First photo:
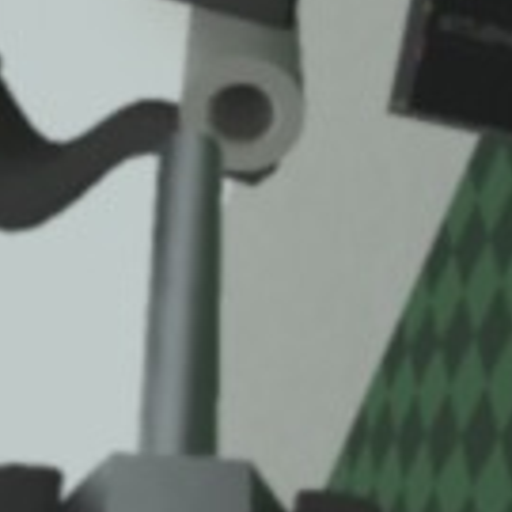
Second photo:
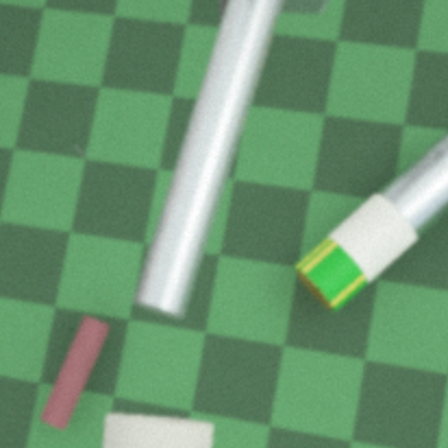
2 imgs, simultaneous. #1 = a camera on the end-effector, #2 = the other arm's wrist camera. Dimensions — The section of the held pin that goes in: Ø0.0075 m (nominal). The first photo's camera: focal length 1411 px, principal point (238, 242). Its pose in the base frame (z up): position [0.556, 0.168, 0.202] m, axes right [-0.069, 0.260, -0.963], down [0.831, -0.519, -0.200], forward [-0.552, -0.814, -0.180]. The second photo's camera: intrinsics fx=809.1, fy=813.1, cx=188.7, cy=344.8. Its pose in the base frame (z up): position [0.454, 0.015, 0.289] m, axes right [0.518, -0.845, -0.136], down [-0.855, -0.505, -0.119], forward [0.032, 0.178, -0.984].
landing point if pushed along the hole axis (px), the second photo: (147, 420)
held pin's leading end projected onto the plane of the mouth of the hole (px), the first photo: (195, 98)
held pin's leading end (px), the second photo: (157, 309)
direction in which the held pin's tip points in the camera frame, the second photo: [-0.30, 0.95, -0.08]
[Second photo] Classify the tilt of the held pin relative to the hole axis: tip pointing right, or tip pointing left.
left
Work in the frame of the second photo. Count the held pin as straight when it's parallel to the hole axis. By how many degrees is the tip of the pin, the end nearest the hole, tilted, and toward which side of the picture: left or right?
12° to the left
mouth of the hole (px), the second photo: (159, 419)
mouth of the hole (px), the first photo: (242, 115)
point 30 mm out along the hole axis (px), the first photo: (239, 237)
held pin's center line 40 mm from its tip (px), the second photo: (242, 43)
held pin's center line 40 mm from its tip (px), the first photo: (178, 430)
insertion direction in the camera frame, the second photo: [-0.09, 1.00, -0.04]
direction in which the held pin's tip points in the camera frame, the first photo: [0.00, -0.68, 0.73]
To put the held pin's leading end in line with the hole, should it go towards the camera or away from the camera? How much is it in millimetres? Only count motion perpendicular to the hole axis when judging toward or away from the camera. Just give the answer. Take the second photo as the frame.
away, 5.9 mm
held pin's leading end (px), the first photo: (190, 155)
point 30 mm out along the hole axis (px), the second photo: (178, 215)
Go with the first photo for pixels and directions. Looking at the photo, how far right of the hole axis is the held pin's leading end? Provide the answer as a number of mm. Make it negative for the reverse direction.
-5.8
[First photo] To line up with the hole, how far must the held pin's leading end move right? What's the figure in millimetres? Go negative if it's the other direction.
5.8
